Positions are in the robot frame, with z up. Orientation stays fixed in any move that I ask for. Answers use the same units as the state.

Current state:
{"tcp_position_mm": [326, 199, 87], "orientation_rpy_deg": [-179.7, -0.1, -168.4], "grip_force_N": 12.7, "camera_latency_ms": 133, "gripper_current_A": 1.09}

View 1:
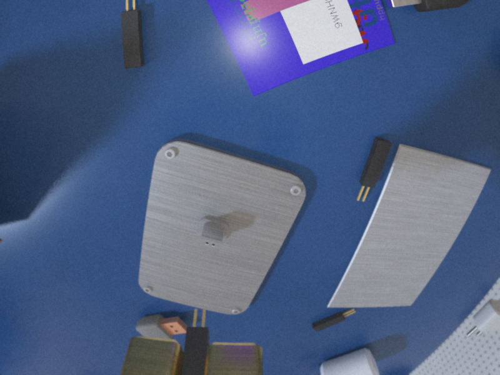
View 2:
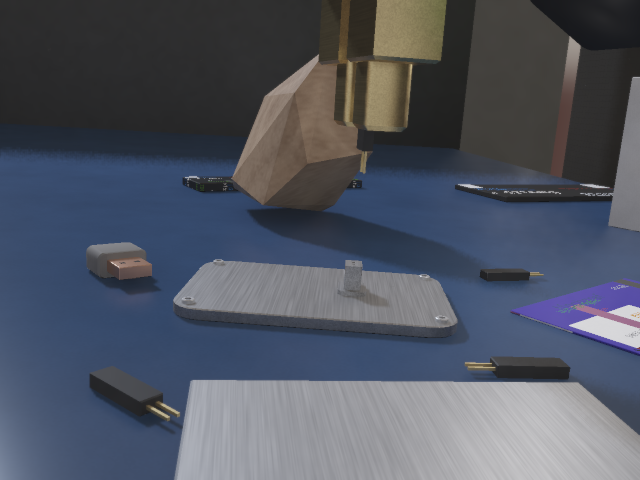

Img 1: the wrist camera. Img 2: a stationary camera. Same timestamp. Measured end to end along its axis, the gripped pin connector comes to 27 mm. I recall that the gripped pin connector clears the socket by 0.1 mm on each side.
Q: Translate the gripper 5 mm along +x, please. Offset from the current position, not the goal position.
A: [5, 0, 0]
